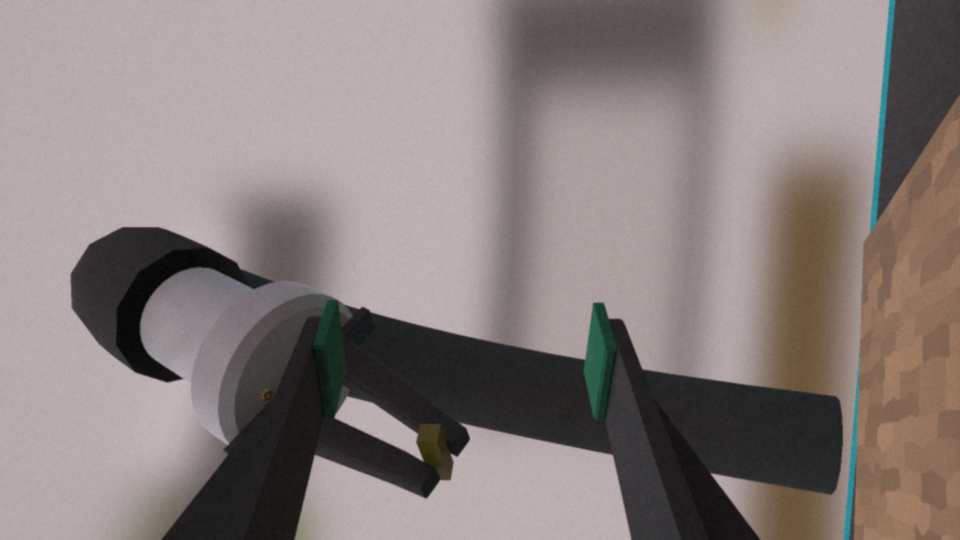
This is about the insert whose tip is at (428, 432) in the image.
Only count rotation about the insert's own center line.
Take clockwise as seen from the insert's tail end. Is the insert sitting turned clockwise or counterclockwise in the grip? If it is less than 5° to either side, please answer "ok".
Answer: Clockwise
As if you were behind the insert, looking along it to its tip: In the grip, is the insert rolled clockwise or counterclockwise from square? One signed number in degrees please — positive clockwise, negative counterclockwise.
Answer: 29
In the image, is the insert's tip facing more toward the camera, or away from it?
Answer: Toward
